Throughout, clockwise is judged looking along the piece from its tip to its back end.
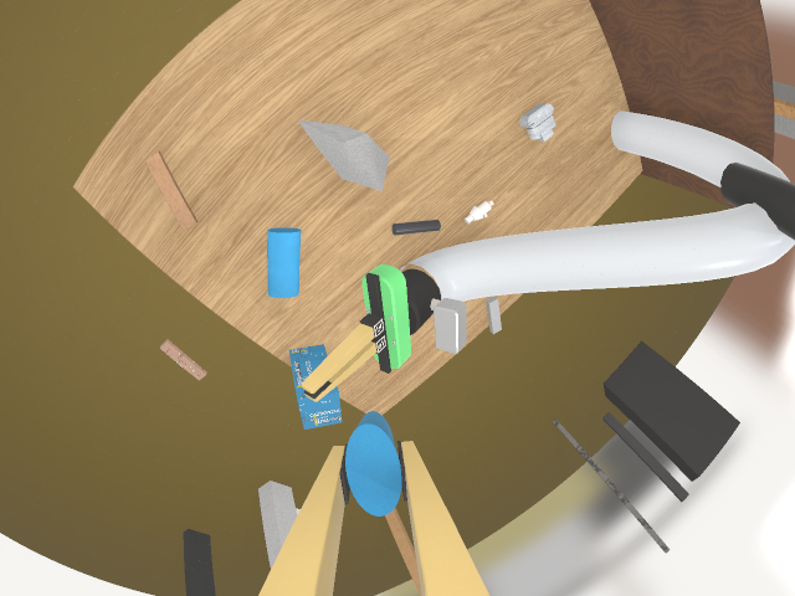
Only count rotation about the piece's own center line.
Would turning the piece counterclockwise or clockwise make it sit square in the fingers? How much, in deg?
Counterclockwise, 4°

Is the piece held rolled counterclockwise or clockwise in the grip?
Clockwise
